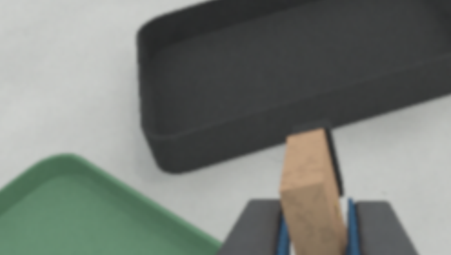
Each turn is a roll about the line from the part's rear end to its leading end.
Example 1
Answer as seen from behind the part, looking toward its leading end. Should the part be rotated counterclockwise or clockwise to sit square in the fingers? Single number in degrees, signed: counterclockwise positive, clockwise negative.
-14
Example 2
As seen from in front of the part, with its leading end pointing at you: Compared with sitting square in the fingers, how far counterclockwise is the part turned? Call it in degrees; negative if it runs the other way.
-14
